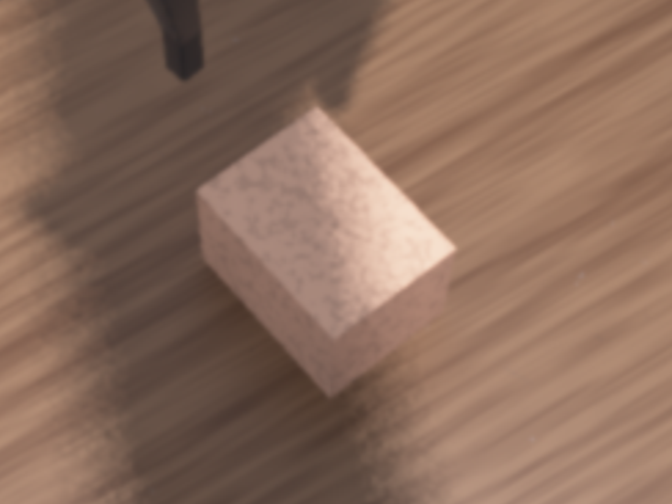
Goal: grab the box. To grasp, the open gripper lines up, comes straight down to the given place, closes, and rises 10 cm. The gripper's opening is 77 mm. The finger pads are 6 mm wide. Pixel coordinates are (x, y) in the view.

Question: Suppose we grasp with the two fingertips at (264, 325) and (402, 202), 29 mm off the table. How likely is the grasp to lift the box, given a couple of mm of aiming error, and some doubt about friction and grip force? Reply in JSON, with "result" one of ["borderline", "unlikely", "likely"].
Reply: {"result": "likely"}
